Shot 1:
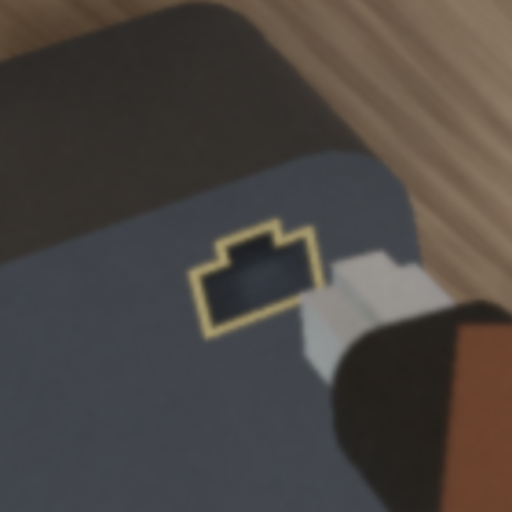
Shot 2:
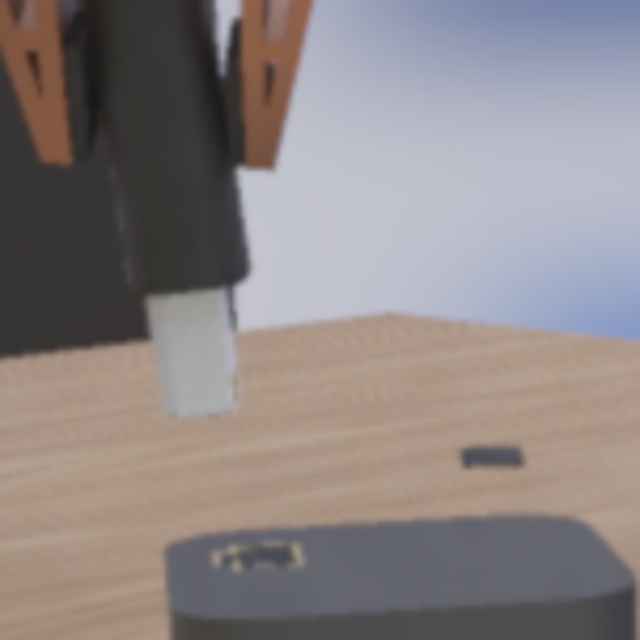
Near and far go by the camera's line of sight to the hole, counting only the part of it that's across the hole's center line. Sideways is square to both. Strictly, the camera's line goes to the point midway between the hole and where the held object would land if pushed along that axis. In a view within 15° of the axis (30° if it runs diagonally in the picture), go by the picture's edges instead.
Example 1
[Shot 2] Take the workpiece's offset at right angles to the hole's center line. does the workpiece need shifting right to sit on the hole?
yes

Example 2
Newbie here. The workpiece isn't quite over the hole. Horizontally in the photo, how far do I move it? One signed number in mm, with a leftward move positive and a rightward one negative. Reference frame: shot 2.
-5.5 mm

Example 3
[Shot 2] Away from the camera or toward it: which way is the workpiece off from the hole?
away

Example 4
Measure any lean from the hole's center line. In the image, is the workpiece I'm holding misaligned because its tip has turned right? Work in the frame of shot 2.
Yes

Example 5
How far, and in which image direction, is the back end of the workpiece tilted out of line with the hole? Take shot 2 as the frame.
5° to the left

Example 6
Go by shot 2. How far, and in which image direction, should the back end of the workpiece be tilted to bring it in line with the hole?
5° to the right
